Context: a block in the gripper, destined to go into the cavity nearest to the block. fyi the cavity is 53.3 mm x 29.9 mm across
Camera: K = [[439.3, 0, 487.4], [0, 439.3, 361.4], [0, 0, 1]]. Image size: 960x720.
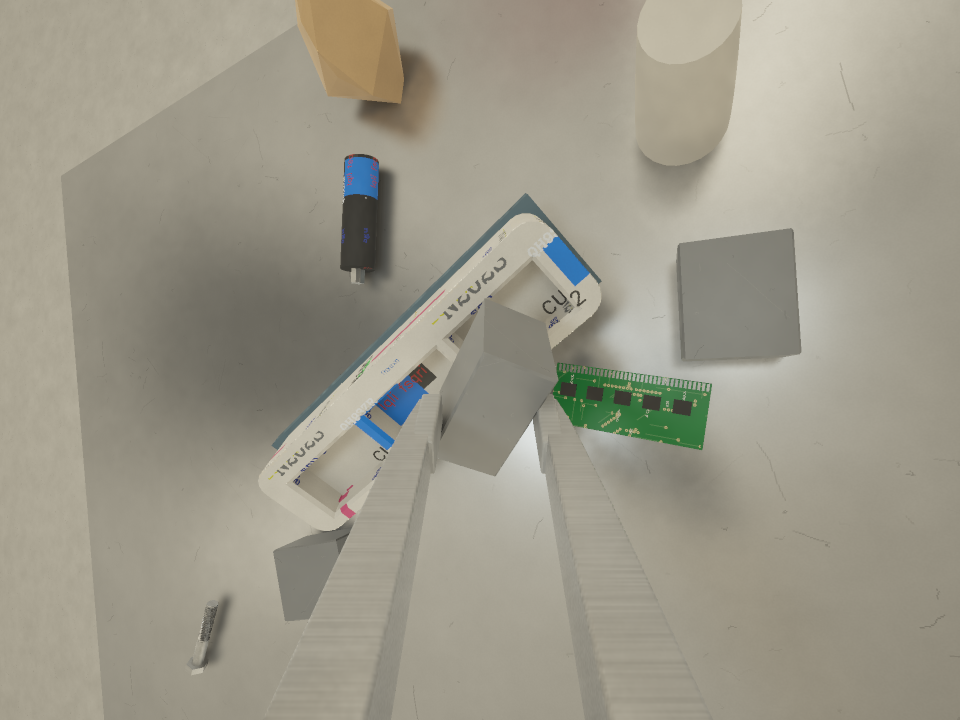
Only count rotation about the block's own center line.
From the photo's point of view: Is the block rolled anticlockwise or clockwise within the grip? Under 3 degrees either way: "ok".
Clockwise
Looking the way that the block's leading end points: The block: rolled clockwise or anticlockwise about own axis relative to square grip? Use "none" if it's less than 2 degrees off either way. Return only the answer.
Clockwise
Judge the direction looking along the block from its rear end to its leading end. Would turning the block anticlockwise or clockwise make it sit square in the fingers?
Anticlockwise
